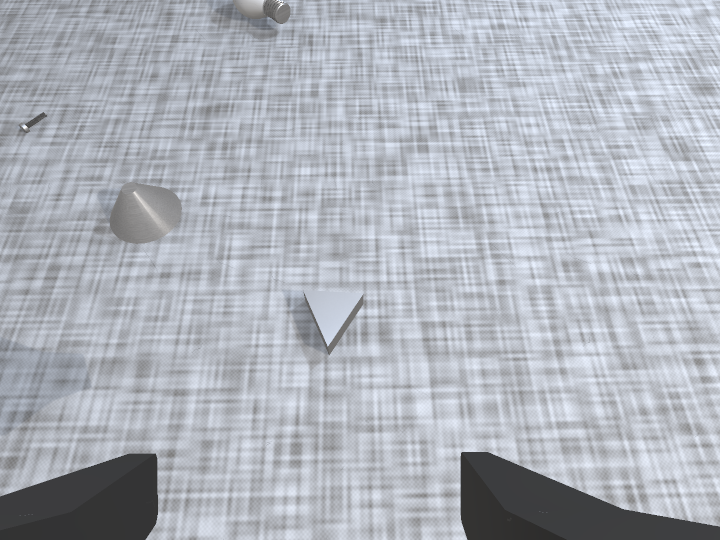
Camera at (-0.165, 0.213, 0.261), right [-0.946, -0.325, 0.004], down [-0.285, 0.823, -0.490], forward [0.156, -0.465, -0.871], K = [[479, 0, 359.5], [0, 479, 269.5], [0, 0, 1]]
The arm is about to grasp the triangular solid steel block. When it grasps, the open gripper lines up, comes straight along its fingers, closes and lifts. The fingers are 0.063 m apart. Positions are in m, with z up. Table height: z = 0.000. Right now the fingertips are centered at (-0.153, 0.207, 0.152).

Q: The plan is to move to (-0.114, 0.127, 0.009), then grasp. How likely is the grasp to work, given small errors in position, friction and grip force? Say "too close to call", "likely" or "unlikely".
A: too close to call

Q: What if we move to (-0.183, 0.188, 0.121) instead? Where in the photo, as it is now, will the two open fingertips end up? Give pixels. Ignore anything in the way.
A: (333, 464) and (562, 463)

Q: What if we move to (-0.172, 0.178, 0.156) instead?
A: (294, 382) and (577, 381)

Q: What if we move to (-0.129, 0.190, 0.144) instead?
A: (120, 383) and (375, 382)
